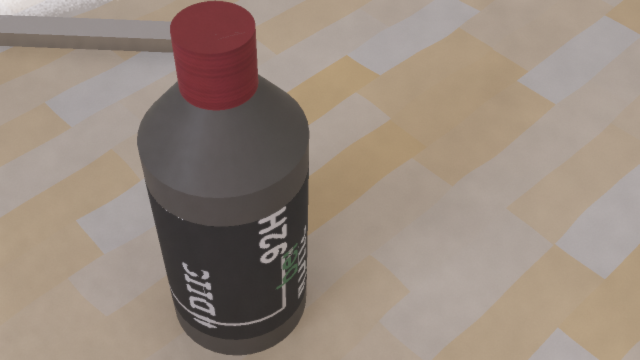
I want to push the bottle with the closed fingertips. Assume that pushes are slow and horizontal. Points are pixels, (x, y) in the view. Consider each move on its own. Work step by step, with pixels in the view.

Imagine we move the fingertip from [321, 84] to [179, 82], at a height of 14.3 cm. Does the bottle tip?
Center of mass: [232, 211]
The push is 14.3 cm up, and the edge of the base is 3.2 cm past the center of mass.
Tipping takes table friction over about 0.2, and most tables have more.
Answer: Yes.

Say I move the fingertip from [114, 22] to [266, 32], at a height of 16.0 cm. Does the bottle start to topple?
Center of mass: [232, 211]
The push is 16.0 cm up, and the edge of the base is 3.2 cm past the center of mass.
Tipping takes table friction over about 0.2, and most tables have more.
Answer: Yes
